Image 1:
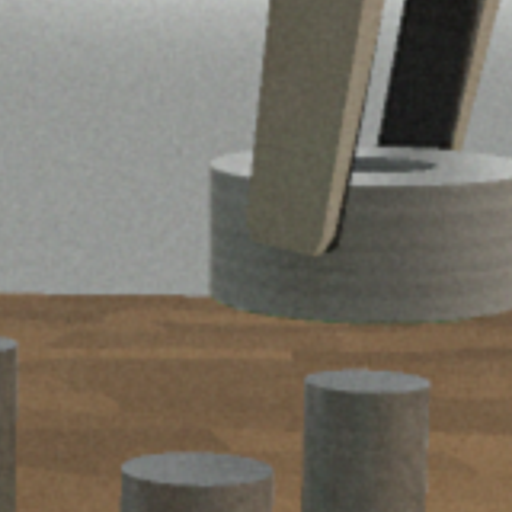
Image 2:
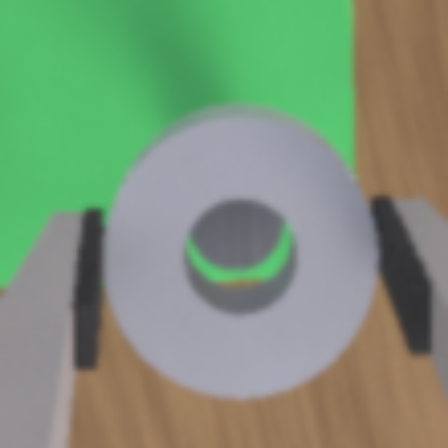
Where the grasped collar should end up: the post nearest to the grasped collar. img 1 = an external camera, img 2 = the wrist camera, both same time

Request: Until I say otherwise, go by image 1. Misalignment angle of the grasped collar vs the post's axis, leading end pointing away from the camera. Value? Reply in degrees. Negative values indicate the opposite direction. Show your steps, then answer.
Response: If it were straight, the grasped collar would be seen about 82° from end-on
It's seen about 80° from end-on
Its back end leans 82 - 80 = 2° toward the camera, so its leading end points away from the camera
Answer: 2
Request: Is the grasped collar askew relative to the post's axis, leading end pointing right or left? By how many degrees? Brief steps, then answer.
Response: Leading end at (367, 295)
10 mm back along its center line: (369, 195)
If it were straight, that would be at (371, 195)
The difference has a component of 1.4 px left
At about 10.14 px/mm, that's 1.4 / 10.14 = 0.1 mm
Its back end leans asin(0.1 / 10) = 1° that way, so its leading end points right
Answer: 1° right
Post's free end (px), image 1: (367, 381)
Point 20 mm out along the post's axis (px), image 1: (373, 181)
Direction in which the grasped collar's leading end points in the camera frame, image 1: [-0.01, 0.99, 0.14]
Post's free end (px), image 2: (236, 222)
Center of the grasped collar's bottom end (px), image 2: (238, 233)
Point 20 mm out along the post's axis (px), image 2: (244, 255)
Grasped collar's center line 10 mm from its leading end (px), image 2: (240, 250)
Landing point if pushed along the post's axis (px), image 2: (235, 220)
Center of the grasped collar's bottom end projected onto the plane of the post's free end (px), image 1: (365, 381)
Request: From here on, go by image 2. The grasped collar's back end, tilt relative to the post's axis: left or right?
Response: Left
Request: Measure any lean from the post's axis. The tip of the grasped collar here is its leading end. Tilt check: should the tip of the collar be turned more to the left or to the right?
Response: left
